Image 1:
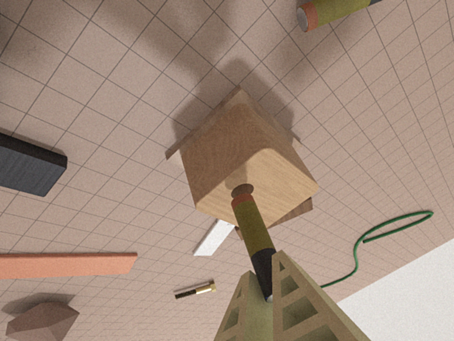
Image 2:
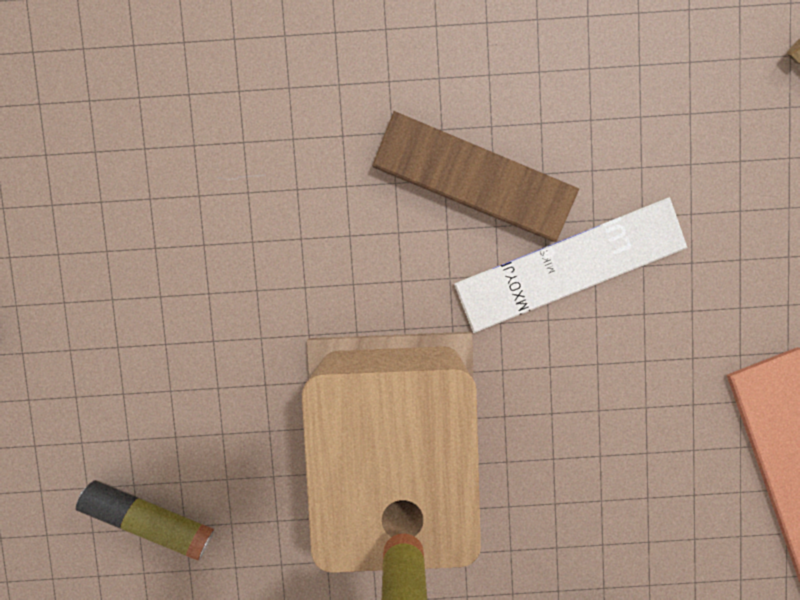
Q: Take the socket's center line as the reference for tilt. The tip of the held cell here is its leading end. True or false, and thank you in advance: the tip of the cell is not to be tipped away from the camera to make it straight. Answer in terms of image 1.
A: True
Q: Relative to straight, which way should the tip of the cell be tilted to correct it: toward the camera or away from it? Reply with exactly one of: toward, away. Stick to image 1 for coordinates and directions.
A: toward
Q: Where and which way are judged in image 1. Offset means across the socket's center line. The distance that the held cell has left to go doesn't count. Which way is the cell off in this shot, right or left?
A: It's off to the left.
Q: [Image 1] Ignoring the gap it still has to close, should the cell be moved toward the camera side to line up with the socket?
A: No
